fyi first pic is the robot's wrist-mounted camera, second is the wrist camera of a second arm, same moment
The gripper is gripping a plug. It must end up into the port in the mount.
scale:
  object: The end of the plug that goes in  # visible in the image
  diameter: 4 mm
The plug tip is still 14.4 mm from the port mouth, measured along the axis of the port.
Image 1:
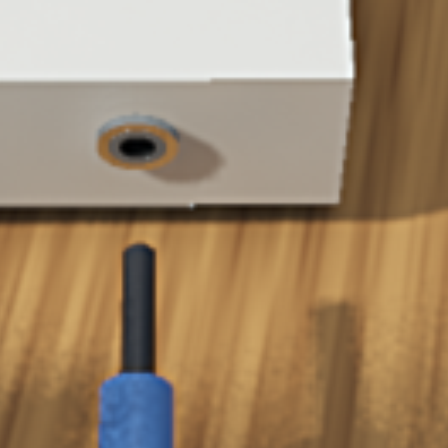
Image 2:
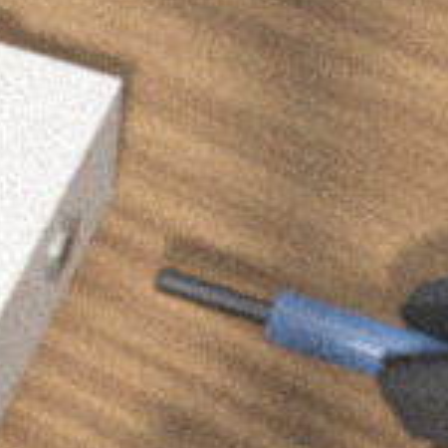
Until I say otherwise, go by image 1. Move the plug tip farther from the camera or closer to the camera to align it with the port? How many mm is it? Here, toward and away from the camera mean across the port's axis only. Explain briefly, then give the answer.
Image 1: leading end at (139, 248), port at (137, 147)
Image 2: leading end at (157, 278), port at (66, 251)
Let g be the gap along the axis, d the offset away from image 1's camera, and s the offset to the right in image 1
s ≈ 0.5 mm
In image 1 it looks 11.8 mm out along the axis: 0.82 g + 0.57 d = 11.8
In image 2 it looks -0.4 mm across the axis (down is positive): 0.64 d - 0.77 s = -0.4
Solving: g = 14.4 mm, d = 0.0 mm
=> 0.0 mm
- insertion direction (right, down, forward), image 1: [-0.01, -0.81, 0.59]
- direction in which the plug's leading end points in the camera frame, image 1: [-0.01, -0.81, 0.59]
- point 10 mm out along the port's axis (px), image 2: (128, 271)
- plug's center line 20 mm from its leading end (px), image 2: (286, 320)
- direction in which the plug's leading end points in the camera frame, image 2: [-0.92, -0.30, 0.25]
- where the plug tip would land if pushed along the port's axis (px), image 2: (67, 248)
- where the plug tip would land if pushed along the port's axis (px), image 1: (141, 147)
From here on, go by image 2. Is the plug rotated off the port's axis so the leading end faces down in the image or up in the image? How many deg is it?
0°
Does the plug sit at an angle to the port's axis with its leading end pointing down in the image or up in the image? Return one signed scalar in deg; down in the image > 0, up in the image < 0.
0
